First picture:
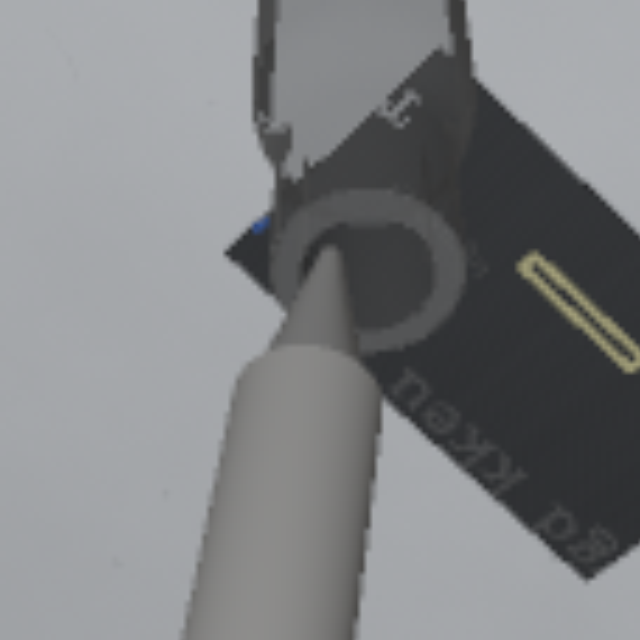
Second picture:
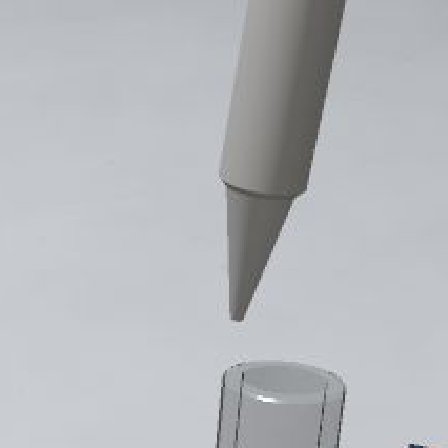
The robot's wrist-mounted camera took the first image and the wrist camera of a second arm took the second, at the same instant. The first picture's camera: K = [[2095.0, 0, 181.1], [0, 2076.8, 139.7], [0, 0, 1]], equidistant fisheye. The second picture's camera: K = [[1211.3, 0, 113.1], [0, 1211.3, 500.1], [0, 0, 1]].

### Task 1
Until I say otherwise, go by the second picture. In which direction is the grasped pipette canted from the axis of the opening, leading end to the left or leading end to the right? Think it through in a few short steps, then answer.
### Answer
Leading end at [236, 318]
30 mm back along its center line: [276, 109]
If it were straight, that would be at [257, 104]
The difference has a component of 19.4 px to the right
At about 7.47 px/mm, that's 19.4 / 7.47 = 2.6 mm
Its tail end leans asin(2.6 / 30) = 5° that way, so its leading end points to the left
Answer: Left
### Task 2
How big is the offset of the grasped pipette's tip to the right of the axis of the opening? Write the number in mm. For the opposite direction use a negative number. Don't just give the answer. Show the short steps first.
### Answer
Leading end at [236, 318], opening at [284, 379]
Gap along the axis ≈ 10.4 mm
Pushed straight in, it lands at [229, 385]
Its miss has a component of 53.4 px to the left
Scale that way ≈ 6.65 px/mm
Offset = 53.4 / 6.65 = 8.0 mm
Answer: -8.0
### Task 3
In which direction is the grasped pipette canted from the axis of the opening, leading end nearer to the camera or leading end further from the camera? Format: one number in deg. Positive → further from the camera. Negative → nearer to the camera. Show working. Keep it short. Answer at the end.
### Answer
If it were straight, the grasped pipette would be seen about 74° from end-on
It's seen about 69° from end-on
Its tail end leans 74 - 69 = 5° nearer to the camera, so its leading end points further from the camera
Answer: 5
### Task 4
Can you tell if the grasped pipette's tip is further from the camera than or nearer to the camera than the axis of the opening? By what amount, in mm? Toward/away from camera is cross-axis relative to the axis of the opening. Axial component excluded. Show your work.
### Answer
The second picture: leading end at [236, 318], opening at [284, 379]
The first picture: leading end at [331, 255], opening at [368, 274]
Let g be the gap along the axis, d the offset away from the second picture's camera, and s the offset to the right in the second picture
s ≈ -8.0 mm
In the second picture it looks 8.1 mm out along the axis: 0.95 g + 0.32 d + 0.01 s = 8.1
In the first picture it looks -3.3 mm across the axis (right is positive): 0.98 d - 0.21 s = -3.3
Solving: g = 10.3 mm, d = -5.1 mm
Answer: 5.1 mm nearer
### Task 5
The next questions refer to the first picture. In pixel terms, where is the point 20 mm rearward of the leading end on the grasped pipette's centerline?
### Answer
[308, 400]
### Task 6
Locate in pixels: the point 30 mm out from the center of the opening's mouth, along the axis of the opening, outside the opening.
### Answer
[371, 469]
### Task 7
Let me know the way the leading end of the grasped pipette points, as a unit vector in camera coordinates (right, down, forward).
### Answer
[0.15, -0.55, 0.82]
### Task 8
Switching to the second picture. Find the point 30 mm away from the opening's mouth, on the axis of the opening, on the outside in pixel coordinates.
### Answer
[307, 180]
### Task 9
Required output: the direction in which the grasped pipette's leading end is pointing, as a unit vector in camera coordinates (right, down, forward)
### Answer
[-0.13, 0.86, 0.50]
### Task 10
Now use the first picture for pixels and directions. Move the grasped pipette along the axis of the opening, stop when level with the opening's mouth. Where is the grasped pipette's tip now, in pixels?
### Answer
[331, 195]
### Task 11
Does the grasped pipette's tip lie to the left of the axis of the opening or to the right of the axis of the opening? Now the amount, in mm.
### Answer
3.4 mm left
